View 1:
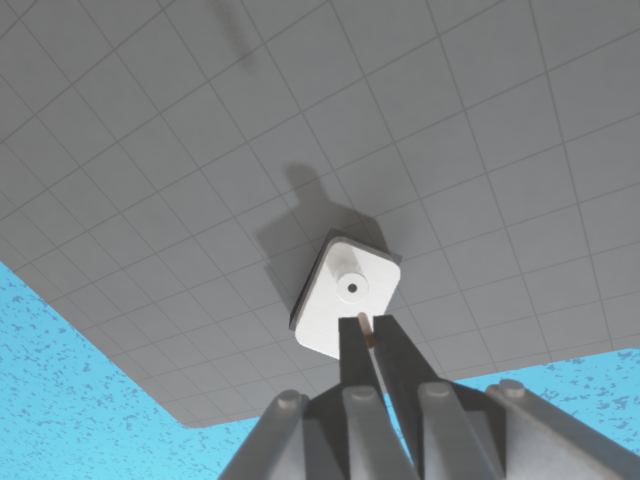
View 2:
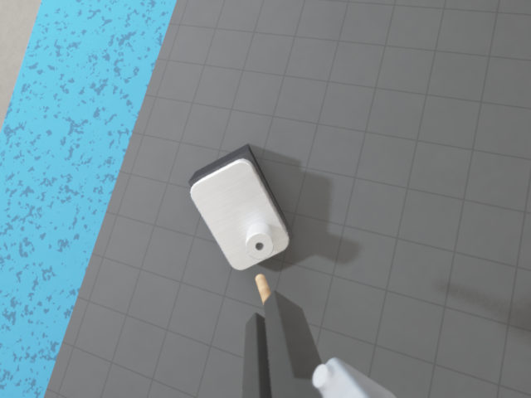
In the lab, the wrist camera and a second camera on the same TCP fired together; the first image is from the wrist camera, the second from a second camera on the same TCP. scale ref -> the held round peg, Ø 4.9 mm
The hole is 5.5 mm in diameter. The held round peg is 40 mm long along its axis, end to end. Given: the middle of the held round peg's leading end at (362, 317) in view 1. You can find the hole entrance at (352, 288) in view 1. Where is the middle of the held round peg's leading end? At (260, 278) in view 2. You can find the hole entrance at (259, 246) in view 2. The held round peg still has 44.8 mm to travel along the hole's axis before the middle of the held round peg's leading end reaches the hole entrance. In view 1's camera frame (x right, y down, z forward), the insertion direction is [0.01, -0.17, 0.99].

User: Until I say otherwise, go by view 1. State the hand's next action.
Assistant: Tilt the held round peg's rear end 11° away from the camera, pivoting on its tip. Move the held round peg 1 mm away from the camera. Then slide it straight in.
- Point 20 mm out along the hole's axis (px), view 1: (356, 300)
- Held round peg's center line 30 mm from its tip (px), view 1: (366, 334)
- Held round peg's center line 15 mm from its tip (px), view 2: (266, 295)
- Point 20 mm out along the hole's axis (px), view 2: (259, 258)
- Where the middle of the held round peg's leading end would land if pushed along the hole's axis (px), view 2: (260, 246)
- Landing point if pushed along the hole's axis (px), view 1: (352, 287)
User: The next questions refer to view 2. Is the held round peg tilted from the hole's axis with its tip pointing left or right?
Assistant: Left
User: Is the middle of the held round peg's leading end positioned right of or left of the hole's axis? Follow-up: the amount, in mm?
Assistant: Right, 1 mm
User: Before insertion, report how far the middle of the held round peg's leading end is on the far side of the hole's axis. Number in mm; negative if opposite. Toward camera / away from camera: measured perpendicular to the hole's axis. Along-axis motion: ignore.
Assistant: 0
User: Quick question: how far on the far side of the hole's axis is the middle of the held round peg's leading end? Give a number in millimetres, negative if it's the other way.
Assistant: 0
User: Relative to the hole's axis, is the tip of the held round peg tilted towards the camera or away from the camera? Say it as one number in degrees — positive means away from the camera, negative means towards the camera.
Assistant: -4
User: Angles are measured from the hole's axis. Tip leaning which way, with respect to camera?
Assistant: Toward the camera.
